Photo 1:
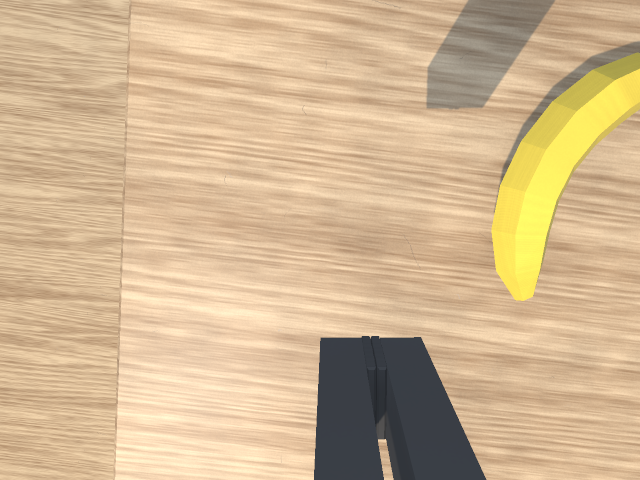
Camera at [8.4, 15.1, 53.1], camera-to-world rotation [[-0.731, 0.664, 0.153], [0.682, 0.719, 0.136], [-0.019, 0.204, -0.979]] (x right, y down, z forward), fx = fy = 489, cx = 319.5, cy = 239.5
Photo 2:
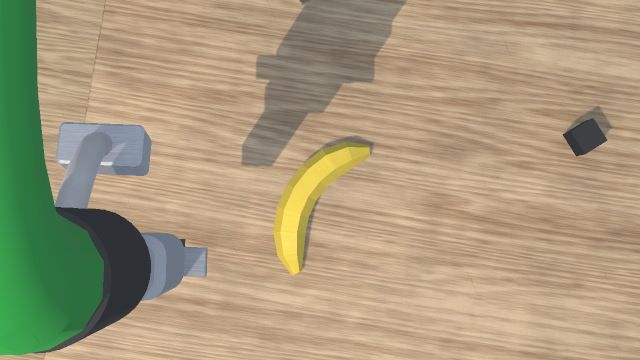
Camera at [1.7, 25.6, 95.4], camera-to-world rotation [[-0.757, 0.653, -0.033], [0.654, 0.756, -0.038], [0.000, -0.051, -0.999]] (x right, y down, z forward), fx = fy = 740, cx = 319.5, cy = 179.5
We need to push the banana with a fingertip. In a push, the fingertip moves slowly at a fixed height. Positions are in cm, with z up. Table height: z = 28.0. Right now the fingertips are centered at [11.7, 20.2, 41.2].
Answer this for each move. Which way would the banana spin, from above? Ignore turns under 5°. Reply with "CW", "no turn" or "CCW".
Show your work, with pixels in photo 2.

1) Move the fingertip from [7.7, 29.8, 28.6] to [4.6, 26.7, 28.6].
Center of mass: [309, 197]
Path: [299, 296] to [303, 248]
Looking along the push, its line passes 0.1 cm left of the center of mass.
That leaves almost no lever to turn it.
Answer: no turn
